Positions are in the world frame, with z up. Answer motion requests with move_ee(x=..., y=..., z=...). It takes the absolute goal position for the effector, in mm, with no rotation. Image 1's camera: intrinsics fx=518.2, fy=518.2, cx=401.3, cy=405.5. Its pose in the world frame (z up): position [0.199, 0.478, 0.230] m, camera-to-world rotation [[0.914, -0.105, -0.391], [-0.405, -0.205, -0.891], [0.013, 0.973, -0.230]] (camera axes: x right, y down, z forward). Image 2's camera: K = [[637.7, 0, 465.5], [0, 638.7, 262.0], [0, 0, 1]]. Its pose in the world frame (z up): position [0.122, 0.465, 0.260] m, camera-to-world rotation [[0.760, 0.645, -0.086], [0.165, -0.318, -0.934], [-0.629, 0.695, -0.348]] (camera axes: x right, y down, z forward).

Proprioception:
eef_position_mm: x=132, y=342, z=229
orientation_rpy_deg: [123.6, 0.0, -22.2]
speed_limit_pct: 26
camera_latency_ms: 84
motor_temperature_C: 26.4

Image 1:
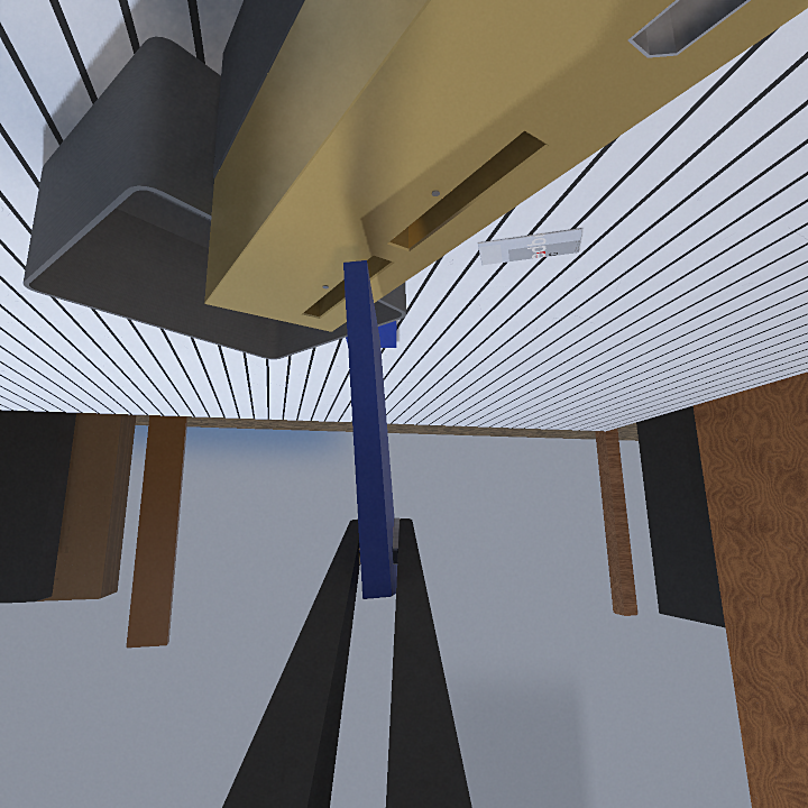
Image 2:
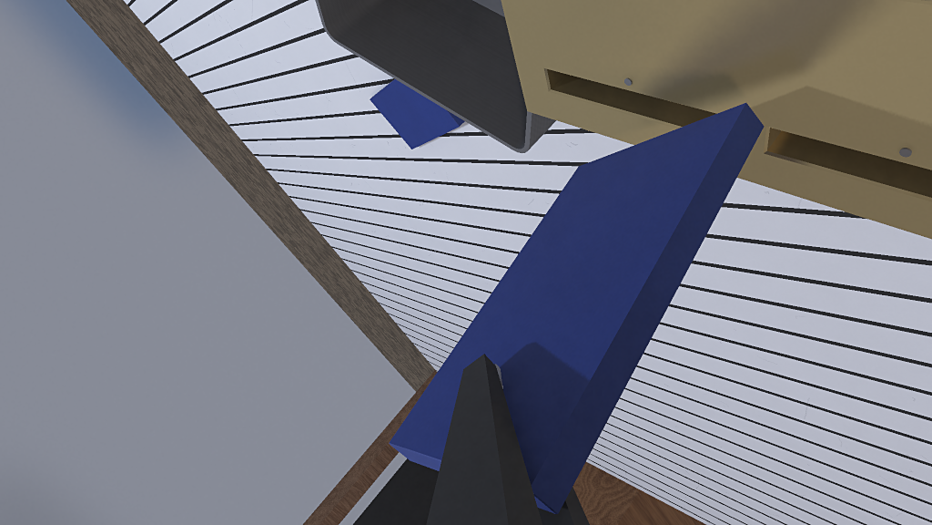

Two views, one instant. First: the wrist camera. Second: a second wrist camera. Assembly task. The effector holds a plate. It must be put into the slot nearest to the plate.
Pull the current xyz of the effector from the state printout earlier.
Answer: x=132, y=342, z=229
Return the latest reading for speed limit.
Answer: 26%
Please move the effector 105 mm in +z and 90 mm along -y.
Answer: move_ee(x=132, y=252, z=334)
